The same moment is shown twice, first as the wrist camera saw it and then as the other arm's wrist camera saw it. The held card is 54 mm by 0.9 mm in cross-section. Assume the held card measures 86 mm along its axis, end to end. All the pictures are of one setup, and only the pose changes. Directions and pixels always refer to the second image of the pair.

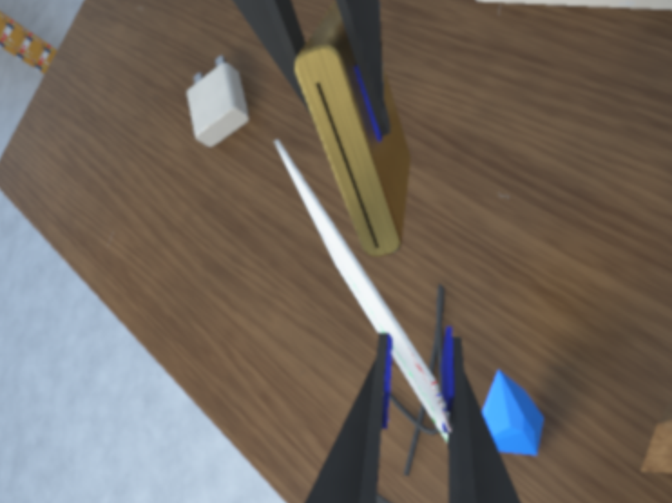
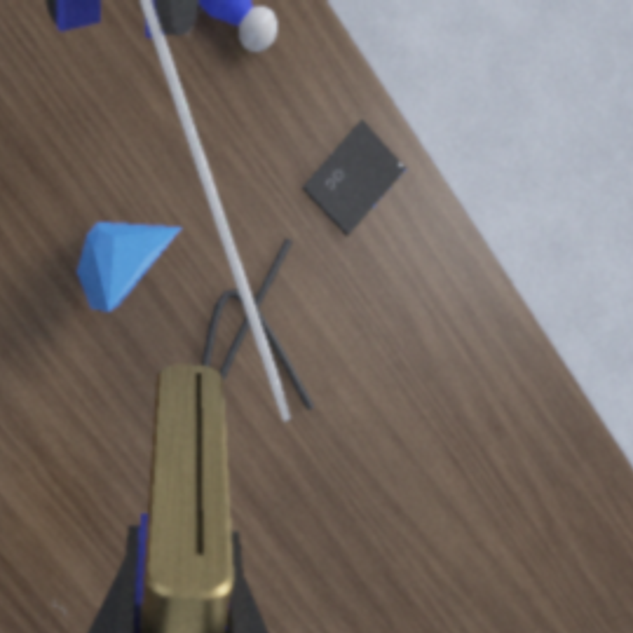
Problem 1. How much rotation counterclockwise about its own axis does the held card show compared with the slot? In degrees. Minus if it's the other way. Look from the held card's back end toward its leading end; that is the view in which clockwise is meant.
0

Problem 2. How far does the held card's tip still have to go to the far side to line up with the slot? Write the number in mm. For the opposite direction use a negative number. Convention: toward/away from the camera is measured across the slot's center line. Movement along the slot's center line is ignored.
-4.4

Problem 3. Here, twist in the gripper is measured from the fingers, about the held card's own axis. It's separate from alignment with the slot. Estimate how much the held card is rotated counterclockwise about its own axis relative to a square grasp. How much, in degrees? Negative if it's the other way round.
17

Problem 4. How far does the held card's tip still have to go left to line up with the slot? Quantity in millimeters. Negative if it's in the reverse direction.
12.0

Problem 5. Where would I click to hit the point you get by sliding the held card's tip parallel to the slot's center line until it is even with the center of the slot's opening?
(268, 445)

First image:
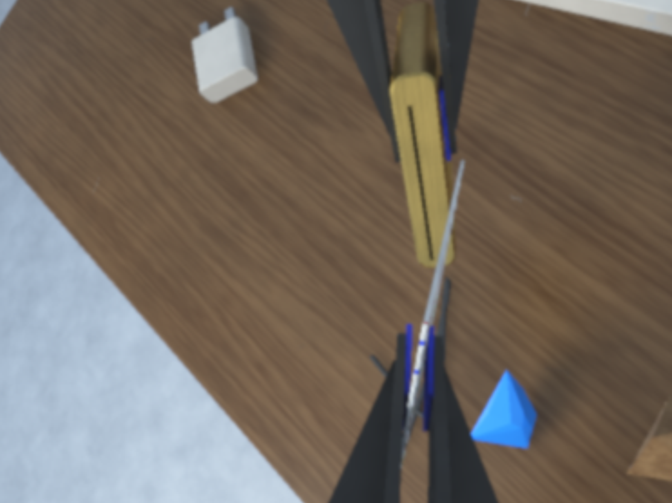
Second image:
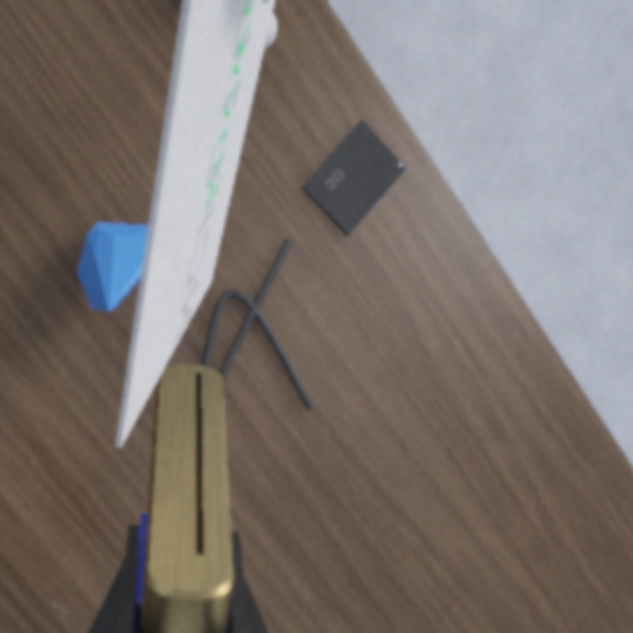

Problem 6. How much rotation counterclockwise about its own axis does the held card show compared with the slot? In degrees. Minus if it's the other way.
-15

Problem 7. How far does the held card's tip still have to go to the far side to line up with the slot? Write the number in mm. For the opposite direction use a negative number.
-13.4

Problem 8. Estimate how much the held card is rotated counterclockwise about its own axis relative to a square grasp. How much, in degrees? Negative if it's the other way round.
-4

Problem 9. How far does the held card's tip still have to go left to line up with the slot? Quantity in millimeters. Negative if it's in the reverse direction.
-6.9

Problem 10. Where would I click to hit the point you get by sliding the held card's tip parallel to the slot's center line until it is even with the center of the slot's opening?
(164, 407)

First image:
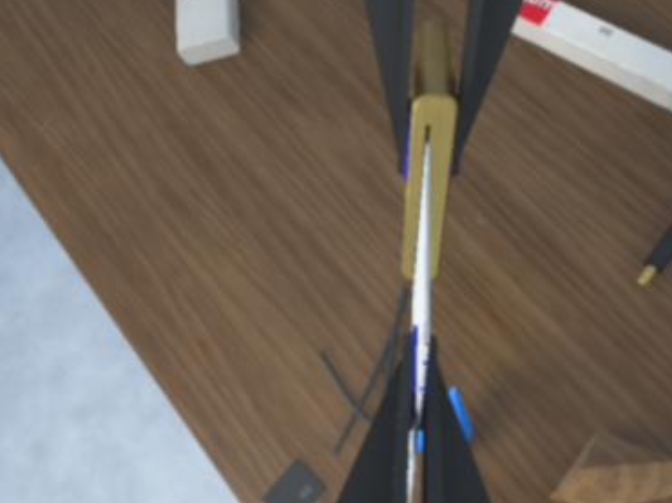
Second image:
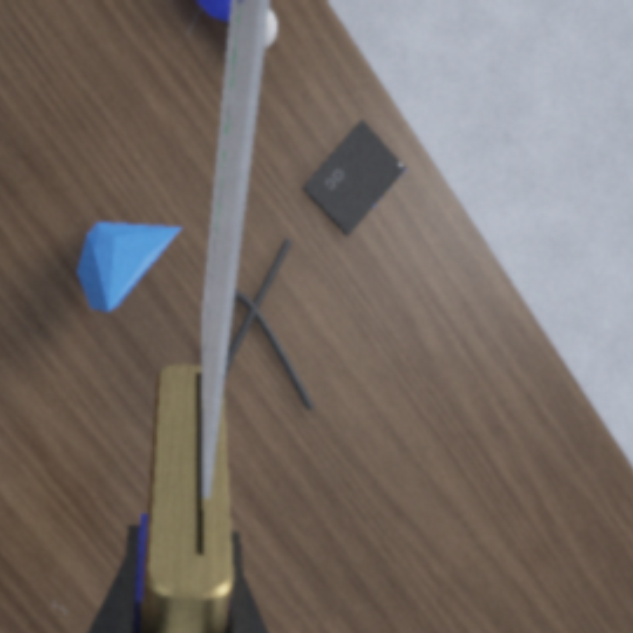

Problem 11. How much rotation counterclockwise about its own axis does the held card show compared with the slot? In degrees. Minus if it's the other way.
0

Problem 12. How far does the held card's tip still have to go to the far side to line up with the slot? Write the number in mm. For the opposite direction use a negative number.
0.0

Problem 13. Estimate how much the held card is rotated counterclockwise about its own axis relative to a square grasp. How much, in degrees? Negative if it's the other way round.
0

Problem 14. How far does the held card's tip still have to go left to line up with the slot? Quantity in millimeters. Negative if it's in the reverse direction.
0.0

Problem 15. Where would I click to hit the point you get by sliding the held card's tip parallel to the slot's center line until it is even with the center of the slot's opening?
(199, 451)

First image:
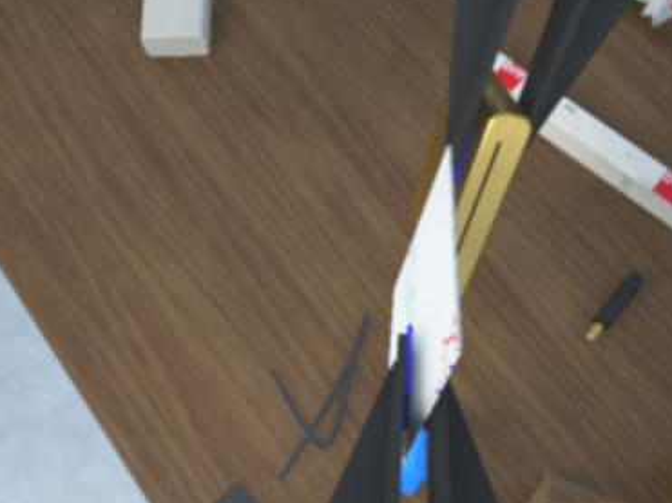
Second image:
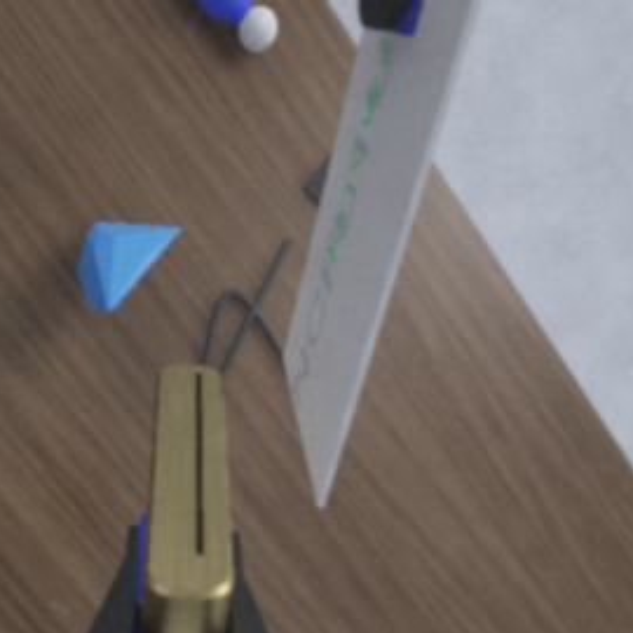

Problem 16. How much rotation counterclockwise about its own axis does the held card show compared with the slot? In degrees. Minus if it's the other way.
0

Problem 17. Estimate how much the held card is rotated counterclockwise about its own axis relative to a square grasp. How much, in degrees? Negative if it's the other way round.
-14

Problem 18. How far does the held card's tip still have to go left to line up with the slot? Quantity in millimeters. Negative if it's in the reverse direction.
16.5

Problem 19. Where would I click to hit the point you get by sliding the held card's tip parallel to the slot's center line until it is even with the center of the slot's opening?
(293, 453)

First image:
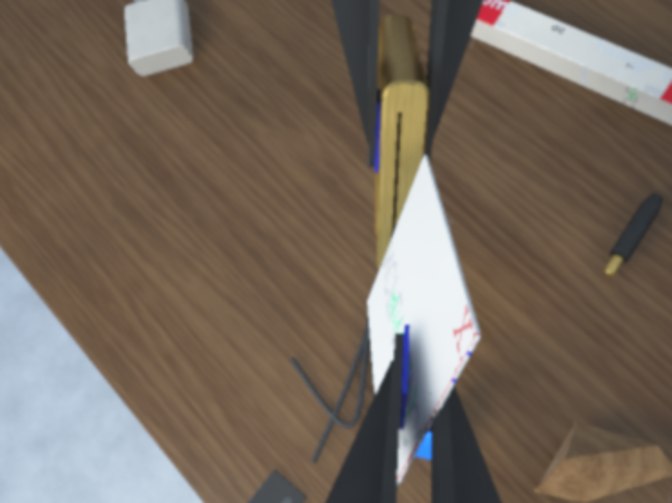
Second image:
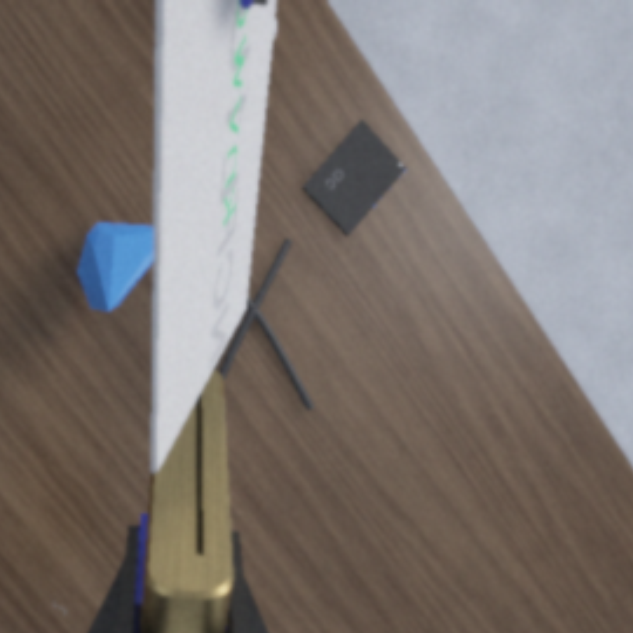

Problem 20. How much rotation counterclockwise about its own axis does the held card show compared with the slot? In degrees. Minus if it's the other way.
-17

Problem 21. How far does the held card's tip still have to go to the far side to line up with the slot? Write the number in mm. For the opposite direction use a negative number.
-7.8

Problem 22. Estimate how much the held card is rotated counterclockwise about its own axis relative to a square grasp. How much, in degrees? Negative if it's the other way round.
-17

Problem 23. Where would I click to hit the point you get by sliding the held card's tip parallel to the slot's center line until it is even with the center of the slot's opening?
(199, 426)
